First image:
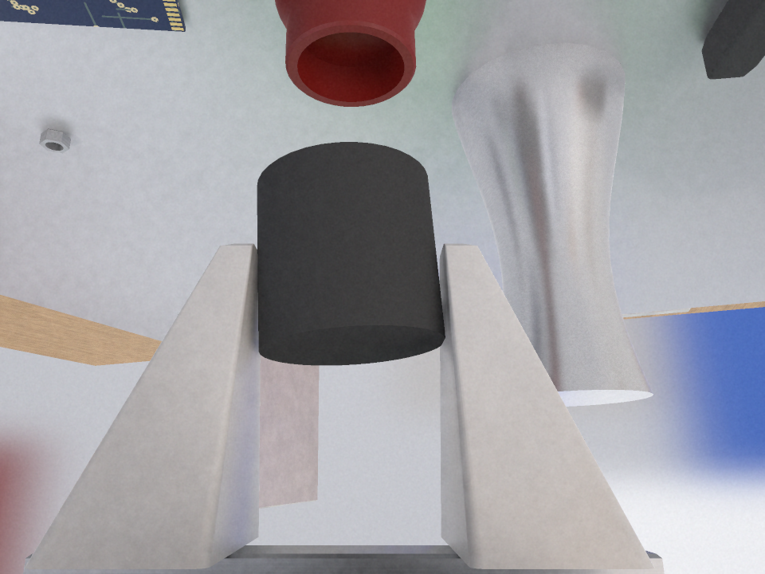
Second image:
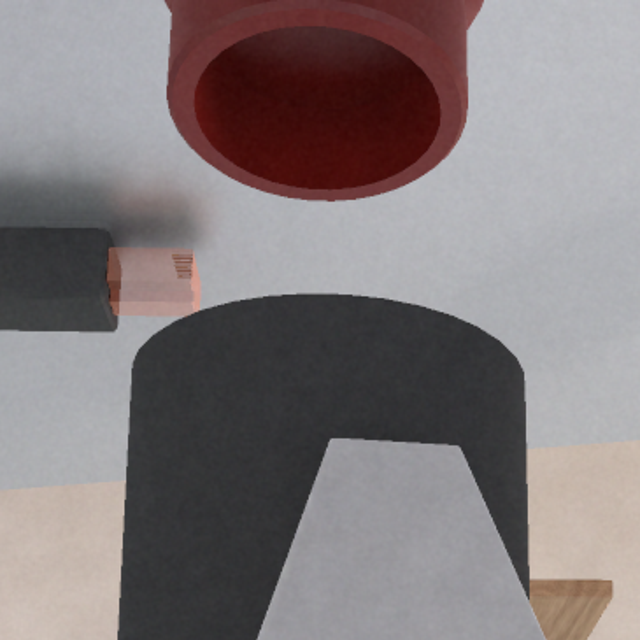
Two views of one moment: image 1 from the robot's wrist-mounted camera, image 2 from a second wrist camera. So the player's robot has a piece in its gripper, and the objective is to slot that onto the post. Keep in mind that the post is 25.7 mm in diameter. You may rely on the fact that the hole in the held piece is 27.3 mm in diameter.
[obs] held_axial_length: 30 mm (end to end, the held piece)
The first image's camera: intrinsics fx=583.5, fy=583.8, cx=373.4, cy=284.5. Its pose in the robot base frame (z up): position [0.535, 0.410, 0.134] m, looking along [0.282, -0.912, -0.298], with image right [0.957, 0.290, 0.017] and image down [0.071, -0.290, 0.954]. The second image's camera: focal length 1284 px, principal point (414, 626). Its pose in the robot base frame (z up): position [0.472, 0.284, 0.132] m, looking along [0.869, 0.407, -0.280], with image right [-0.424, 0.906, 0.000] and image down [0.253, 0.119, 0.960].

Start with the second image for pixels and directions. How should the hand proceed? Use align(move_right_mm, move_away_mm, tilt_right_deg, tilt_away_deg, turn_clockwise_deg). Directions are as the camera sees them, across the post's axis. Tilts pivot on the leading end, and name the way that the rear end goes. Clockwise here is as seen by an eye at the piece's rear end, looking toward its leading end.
align(-1.5, 1.4, 0, -3, 0)
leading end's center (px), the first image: (343, 186)
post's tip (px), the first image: (351, 70)
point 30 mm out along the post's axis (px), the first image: (351, 209)
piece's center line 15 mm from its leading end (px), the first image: (347, 264)
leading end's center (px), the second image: (330, 384)
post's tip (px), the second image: (318, 115)
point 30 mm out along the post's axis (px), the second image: (310, 436)
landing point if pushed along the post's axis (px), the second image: (335, 105)
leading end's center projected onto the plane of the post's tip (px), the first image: (343, 65)
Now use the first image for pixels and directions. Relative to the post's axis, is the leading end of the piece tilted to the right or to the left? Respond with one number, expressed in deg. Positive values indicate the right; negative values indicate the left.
-3
